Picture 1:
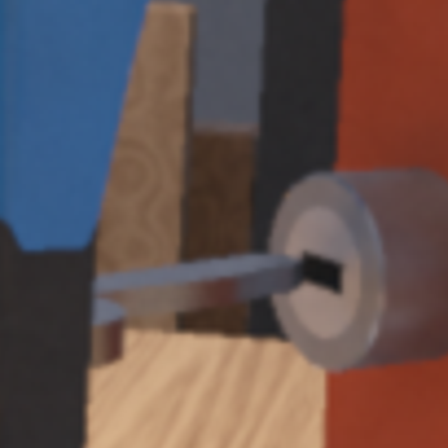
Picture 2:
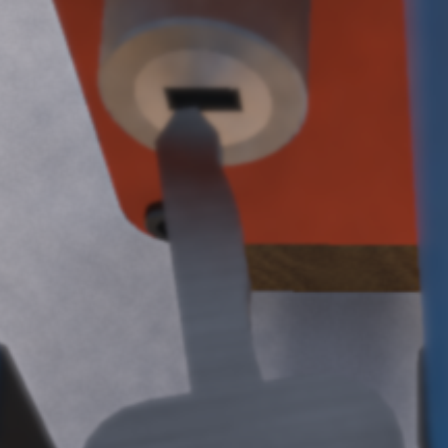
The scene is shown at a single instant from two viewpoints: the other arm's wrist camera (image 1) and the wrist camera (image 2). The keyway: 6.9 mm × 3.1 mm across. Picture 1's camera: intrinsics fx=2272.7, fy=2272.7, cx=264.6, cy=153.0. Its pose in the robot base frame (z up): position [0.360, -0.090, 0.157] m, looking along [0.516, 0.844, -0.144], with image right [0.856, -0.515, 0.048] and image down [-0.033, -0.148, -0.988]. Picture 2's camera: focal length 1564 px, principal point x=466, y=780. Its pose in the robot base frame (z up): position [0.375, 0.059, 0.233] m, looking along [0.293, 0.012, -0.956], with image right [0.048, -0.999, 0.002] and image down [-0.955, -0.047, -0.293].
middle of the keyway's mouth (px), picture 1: x=322, y=272
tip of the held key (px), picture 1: x=295, y=271
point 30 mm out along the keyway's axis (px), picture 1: x=43, y=296
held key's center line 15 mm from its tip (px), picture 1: x=178, y=288
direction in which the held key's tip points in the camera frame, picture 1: [0.72, -0.07, 0.69]
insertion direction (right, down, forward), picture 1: [0.83, -0.04, 0.56]
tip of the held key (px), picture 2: x=188, y=118
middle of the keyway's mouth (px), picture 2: x=203, y=99
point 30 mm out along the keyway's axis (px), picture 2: x=186, y=388
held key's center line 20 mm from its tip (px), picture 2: x=217, y=306
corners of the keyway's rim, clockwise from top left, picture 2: x=162, y=87, x=238, y=87, x=243, y=111, x=168, y=111
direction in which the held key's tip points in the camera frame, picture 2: [-0.18, -0.94, 0.29]
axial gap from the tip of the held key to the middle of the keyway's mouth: 2.2 mm
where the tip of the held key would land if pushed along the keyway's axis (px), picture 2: x=189, y=98
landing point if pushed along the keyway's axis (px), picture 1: x=314, y=269
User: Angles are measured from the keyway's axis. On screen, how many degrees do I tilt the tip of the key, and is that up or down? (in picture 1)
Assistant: 2°, down
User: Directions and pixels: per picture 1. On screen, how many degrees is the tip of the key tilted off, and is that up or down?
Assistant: 2°, up
